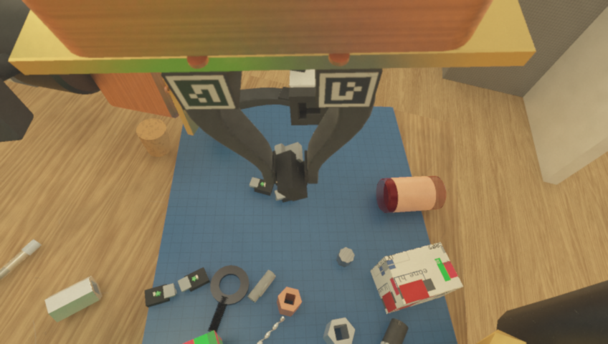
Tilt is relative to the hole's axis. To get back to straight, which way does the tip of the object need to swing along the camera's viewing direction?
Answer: Away from the camera
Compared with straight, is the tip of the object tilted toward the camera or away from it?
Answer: The tip is tilted 10° toward the camera.
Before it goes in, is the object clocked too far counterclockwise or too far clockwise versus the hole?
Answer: counterclockwise
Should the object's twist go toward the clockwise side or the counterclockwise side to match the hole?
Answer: clockwise
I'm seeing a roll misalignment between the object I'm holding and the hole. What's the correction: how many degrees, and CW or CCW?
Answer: 27° CW
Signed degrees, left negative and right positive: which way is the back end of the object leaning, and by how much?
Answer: +4°
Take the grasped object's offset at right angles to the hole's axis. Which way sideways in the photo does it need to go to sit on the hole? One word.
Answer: right
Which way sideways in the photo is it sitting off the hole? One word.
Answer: left
